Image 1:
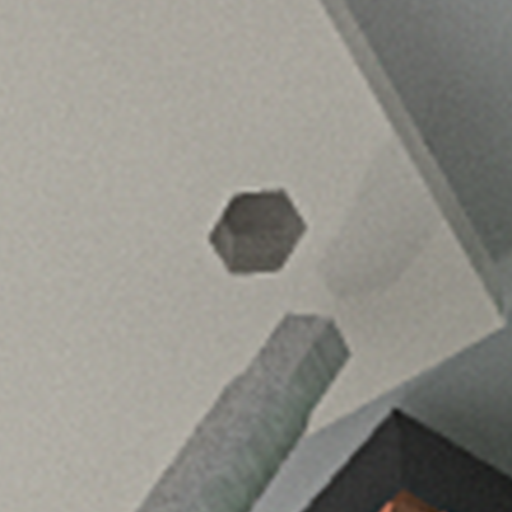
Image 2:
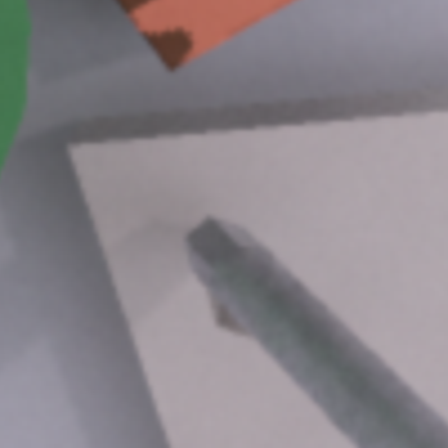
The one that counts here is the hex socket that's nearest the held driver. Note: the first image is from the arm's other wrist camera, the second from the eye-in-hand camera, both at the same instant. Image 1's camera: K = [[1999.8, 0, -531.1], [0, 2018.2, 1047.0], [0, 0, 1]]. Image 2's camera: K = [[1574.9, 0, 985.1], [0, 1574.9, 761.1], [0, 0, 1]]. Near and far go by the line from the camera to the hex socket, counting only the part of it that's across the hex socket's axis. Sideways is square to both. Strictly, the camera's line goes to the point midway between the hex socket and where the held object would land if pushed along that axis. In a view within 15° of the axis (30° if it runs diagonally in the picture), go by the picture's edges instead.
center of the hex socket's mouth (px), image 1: (257, 233)
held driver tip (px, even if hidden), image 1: (308, 347)
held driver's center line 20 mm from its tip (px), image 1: (217, 477)
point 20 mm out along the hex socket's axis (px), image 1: (255, 333)
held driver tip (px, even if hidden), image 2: (217, 248)
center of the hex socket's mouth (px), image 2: (243, 305)
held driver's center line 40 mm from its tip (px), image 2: (360, 393)
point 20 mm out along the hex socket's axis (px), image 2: (234, 367)
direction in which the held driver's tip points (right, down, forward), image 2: [-0.62, -0.53, 0.59]
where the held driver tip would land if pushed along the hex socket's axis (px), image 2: (221, 230)
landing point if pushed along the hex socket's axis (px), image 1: (307, 313)
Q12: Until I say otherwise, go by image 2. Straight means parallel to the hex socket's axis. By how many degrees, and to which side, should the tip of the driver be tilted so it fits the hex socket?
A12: 20.3° to the right
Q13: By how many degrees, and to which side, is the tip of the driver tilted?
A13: 20.3° to the left
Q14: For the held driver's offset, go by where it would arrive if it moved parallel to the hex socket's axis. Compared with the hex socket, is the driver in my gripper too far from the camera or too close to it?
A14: It's too close to the camera.
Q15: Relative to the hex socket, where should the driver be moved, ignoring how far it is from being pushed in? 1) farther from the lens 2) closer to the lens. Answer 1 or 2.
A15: 1
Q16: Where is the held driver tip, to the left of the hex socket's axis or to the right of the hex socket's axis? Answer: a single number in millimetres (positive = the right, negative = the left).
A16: -4
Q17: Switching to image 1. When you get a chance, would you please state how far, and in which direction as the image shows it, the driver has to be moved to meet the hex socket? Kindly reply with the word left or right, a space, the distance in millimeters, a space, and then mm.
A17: left 4 mm
